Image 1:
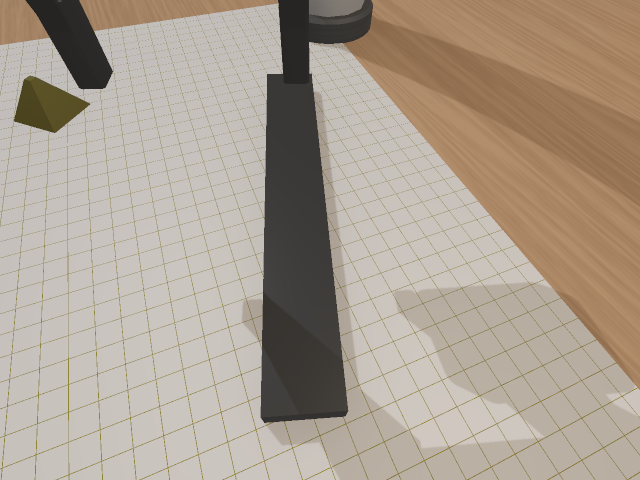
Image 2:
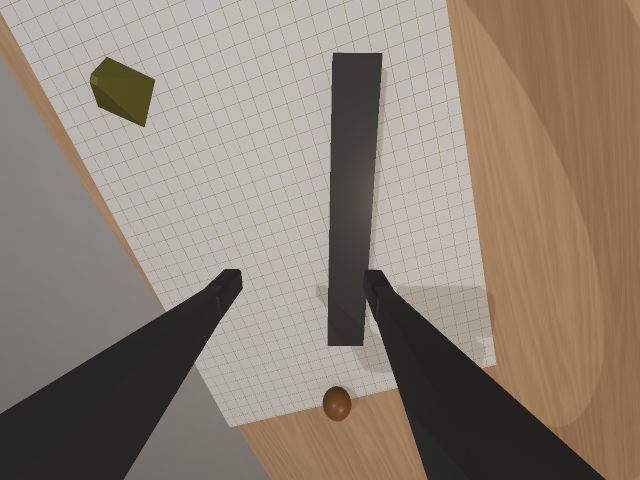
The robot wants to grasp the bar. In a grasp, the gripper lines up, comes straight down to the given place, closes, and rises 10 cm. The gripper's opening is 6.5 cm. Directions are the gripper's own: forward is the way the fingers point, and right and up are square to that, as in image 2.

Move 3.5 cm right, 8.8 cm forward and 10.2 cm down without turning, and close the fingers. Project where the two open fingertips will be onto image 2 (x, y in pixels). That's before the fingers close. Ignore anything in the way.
(313, 334) and (378, 335)

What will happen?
It's held firmly, and lifts cleanly.
